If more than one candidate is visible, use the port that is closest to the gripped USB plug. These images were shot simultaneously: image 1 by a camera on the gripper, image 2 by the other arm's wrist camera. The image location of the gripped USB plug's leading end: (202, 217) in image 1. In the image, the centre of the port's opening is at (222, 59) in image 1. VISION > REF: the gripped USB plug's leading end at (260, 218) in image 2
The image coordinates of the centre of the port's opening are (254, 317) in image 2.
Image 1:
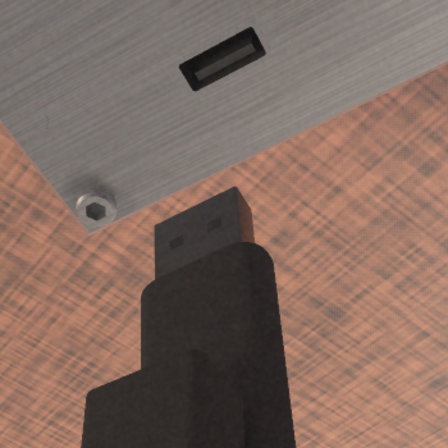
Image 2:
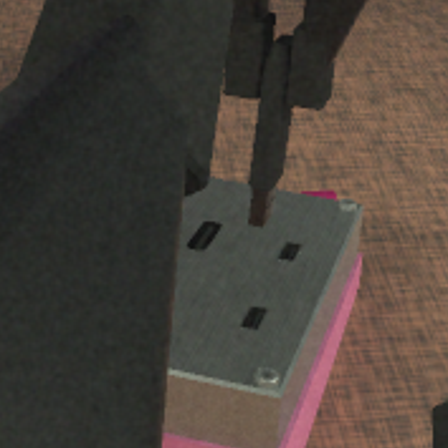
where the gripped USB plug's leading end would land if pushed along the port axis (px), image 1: (203, 71)
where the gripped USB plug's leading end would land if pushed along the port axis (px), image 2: (252, 323)
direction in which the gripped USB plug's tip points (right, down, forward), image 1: [-0.04, -0.80, 0.60]
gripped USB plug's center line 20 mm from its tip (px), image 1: (208, 326)

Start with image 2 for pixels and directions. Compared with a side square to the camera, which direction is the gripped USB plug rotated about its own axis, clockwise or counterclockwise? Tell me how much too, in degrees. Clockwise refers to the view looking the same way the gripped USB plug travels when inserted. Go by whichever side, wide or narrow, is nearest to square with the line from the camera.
Can't tell exactly from this view: somewhere between 29° clockwise and 0°. I'd look again from closer, or from another side.

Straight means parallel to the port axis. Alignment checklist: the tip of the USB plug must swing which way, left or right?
right

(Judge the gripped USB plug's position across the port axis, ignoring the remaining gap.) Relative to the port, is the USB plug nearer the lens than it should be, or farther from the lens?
Nearer

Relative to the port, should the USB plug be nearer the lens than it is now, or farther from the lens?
Farther
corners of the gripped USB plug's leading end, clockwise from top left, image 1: (153, 224), (235, 184), (252, 210), (171, 248)

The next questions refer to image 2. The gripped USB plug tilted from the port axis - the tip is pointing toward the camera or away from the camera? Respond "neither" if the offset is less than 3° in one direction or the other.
neither
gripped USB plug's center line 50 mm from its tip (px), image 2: (284, 50)
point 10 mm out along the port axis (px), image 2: (256, 289)
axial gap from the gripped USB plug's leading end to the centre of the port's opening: 35.5 mm
